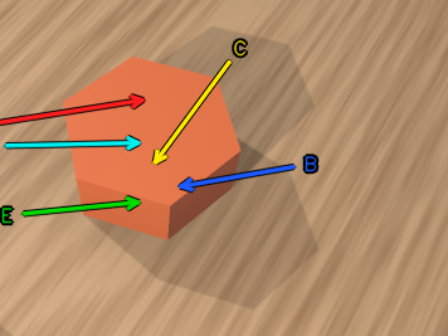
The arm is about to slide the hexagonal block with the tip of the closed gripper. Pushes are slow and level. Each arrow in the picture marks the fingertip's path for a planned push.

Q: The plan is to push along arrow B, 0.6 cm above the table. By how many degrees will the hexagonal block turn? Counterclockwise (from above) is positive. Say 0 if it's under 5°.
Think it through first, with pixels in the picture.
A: The push goes from [293, 166] to [181, 186].
In the picture, it goes mostly left.
The center of mass is at [149, 146]. Projected to the push's height, it's at [149, 156].
The push's line passes below the center of mass.
Pushing left, below the center of mass, turns it clockwise.
Answer: -23
